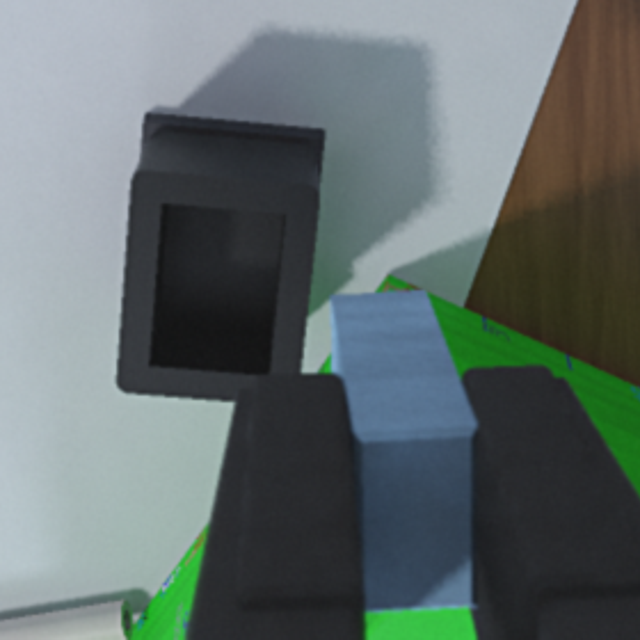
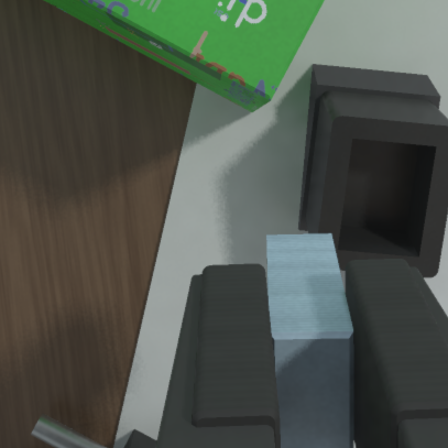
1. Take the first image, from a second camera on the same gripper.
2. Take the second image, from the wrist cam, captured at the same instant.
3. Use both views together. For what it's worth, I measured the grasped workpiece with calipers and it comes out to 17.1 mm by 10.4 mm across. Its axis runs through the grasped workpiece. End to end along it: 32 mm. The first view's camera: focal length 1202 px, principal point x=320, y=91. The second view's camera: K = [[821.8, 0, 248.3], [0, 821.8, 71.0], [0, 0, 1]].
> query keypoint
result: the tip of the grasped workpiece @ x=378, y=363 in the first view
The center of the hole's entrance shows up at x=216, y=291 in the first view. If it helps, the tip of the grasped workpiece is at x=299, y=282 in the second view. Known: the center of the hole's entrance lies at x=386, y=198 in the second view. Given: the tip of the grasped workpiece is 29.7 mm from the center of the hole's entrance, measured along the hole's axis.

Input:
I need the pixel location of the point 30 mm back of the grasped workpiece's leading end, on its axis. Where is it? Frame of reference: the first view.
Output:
x=414, y=513

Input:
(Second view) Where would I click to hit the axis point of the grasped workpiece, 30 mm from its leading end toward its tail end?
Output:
x=311, y=389

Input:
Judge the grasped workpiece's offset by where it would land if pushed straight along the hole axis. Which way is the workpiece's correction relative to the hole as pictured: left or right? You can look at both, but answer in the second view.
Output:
Right

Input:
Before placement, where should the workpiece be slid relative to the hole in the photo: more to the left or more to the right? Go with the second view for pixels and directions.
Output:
It should be slid more to the right.

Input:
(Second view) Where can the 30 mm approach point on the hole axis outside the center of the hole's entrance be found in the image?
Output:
x=420, y=264

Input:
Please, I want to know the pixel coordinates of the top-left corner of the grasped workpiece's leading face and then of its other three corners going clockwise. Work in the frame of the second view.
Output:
x=270, y=236, x=327, y=235, x=328, y=326, x=272, y=327

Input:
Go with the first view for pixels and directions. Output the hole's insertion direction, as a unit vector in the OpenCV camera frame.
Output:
[-0.03, -0.21, 0.98]

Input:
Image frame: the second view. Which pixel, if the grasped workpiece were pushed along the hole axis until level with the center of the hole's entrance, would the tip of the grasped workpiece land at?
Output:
x=287, y=213

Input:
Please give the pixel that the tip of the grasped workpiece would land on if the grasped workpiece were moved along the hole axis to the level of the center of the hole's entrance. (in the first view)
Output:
x=361, y=268

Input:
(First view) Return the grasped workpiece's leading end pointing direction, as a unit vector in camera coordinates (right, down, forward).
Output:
[-0.06, -0.21, 0.98]

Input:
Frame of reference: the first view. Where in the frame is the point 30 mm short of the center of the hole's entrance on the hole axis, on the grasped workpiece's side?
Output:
x=202, y=391

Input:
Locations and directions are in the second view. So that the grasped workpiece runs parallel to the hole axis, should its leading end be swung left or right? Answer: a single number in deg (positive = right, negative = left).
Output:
-1

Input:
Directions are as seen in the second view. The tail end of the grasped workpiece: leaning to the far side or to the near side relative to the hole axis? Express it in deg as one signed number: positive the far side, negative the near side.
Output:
-1

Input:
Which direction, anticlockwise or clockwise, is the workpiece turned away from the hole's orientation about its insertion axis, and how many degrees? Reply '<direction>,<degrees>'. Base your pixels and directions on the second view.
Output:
anticlockwise,7

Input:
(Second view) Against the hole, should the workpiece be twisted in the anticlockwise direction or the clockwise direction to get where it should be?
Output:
clockwise

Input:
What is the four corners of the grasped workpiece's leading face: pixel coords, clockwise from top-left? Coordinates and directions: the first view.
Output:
x=335, y=297, x=419, y=293, x=420, y=427, x=338, y=431

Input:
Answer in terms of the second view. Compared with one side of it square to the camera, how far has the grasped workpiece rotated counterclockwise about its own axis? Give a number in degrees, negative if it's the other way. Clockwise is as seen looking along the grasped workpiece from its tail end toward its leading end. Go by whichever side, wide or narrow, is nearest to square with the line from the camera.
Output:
-5
